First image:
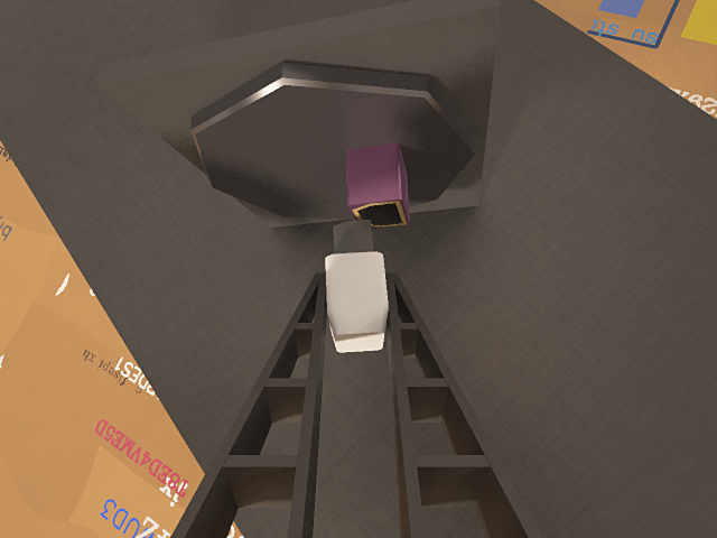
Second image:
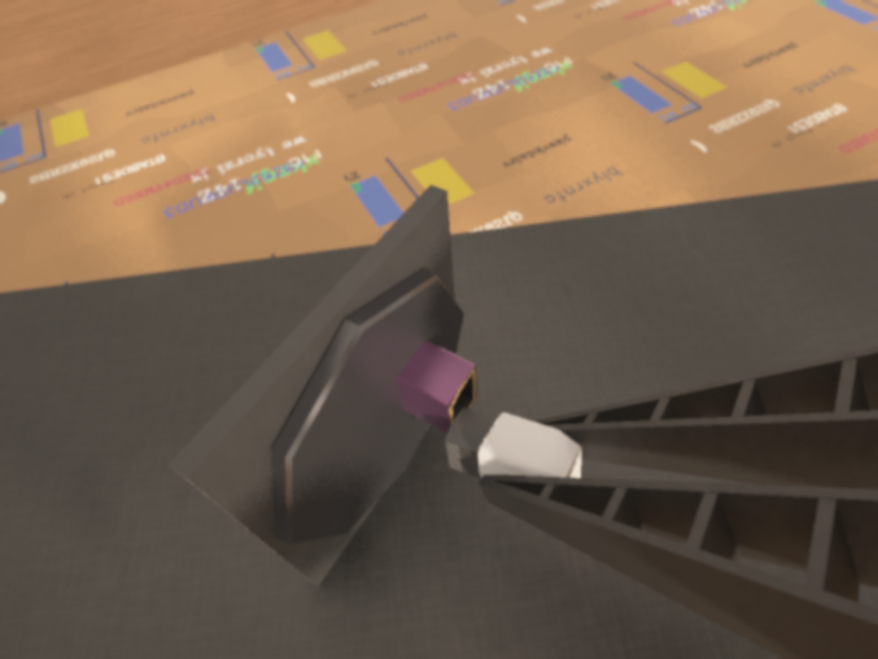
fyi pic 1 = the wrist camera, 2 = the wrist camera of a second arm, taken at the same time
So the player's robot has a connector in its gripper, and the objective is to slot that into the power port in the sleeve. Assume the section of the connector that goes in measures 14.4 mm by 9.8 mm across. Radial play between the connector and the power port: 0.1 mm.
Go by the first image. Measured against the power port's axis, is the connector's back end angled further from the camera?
No

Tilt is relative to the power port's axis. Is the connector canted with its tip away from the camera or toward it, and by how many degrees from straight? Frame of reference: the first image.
Tip away from the camera, 12°

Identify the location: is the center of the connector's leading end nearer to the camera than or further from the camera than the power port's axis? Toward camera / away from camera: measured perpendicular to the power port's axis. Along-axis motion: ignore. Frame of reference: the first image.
Further

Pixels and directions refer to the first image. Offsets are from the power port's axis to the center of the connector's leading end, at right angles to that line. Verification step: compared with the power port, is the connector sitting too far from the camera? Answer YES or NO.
YES

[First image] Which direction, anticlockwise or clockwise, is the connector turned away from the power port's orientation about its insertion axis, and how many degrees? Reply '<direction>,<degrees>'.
clockwise,13

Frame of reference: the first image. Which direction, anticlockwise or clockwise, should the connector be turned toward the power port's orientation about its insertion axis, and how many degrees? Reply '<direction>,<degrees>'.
anticlockwise,13

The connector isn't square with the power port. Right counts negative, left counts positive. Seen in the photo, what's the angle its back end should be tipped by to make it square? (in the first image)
3°

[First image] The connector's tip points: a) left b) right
a
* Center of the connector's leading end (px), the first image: (352, 234)
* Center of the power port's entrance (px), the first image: (380, 215)
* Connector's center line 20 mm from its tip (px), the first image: (356, 301)
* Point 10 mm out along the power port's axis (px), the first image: (381, 252)
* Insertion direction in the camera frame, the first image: [-0.02, -0.97, 0.24]
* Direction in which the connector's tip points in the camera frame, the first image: [-0.06, -0.89, 0.45]
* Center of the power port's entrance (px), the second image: (463, 401)
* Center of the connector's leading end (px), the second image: (455, 439)
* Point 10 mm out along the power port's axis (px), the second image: (496, 419)
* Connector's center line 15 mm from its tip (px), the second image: (509, 459)
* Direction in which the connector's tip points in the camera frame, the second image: [-0.85, -0.22, 0.47]
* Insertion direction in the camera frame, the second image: [-0.84, -0.41, 0.36]
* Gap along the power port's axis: 2.9 mm
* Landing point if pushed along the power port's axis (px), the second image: (446, 434)
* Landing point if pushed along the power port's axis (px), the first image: (352, 224)

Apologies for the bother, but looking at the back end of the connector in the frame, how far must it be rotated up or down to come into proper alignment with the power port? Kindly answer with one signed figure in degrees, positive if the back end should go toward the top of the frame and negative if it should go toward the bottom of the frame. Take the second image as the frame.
-9°

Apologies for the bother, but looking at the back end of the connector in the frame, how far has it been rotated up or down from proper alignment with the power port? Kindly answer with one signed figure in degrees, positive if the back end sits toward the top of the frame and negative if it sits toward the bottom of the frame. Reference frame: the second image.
+9°
